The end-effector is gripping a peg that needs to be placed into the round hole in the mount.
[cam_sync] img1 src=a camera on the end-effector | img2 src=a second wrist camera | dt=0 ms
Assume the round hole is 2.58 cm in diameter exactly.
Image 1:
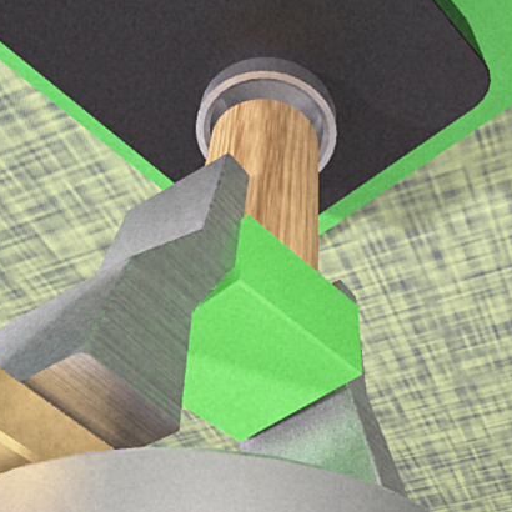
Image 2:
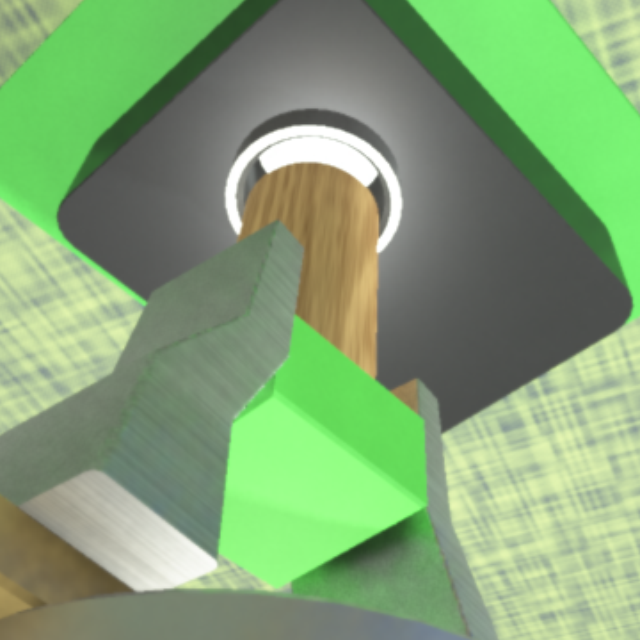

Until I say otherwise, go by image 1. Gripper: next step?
It's lined up and straight, so slide it straight in.
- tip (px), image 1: (264, 146)
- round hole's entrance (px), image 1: (266, 134)
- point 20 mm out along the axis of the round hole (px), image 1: (260, 186)
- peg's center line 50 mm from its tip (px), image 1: (246, 312)
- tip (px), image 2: (311, 219)
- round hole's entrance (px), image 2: (313, 204)
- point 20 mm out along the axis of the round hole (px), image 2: (305, 270)
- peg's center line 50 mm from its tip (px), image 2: (284, 428)
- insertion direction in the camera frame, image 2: [0.00, -0.59, 0.81]
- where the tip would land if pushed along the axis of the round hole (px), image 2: (313, 204)
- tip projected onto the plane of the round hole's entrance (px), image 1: (266, 134)

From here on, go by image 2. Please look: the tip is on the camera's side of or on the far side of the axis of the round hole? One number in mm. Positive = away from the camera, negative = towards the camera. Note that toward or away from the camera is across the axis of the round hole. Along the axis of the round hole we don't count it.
0.0
